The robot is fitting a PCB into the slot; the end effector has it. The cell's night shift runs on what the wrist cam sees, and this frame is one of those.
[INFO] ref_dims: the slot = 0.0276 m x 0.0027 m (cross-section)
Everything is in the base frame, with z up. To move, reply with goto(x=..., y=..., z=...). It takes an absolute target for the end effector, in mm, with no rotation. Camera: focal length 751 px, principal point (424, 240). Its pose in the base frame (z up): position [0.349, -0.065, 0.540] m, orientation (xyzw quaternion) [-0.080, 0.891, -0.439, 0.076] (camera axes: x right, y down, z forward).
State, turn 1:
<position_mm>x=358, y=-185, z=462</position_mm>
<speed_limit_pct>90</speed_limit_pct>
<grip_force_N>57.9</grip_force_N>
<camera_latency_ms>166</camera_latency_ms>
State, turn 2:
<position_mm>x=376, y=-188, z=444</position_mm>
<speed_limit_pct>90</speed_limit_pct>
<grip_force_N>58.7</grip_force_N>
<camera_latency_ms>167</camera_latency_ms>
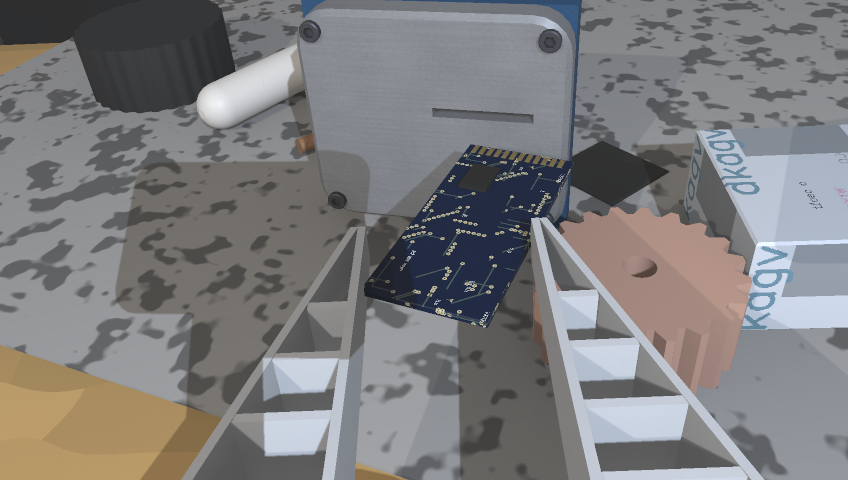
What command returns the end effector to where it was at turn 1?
goto(x=358, y=-185, z=462)

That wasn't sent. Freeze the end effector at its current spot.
goto(x=376, y=-188, z=444)

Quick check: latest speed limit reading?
90%

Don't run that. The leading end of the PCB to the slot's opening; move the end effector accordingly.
goto(x=388, y=-205, z=445)
